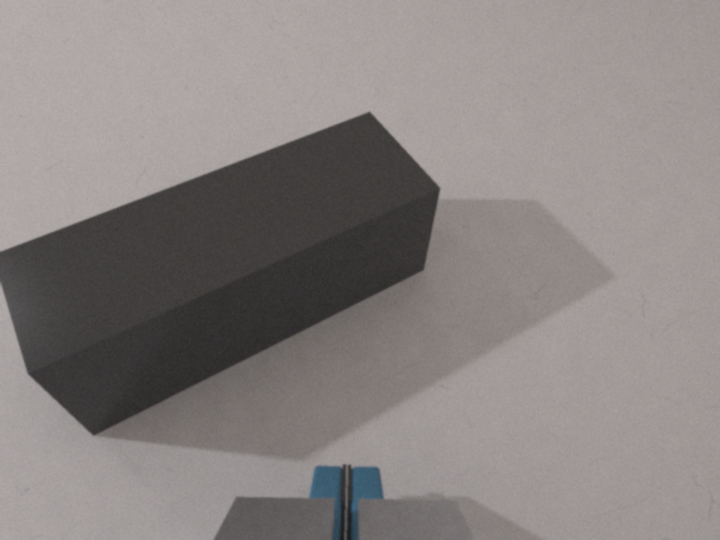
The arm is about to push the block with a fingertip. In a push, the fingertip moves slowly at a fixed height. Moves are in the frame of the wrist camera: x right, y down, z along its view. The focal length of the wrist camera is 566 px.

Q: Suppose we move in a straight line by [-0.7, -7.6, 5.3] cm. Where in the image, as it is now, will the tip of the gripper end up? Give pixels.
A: [327, 187]

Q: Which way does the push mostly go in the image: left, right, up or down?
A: up

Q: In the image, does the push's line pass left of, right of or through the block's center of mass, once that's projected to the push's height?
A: Right of it

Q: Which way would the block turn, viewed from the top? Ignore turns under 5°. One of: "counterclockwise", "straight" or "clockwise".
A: counterclockwise

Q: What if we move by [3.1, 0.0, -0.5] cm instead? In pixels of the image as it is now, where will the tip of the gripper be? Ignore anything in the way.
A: [501, 525]

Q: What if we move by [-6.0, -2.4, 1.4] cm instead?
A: [87, 385]

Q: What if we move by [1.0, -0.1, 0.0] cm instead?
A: [394, 511]

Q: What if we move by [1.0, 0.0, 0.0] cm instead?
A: [392, 514]
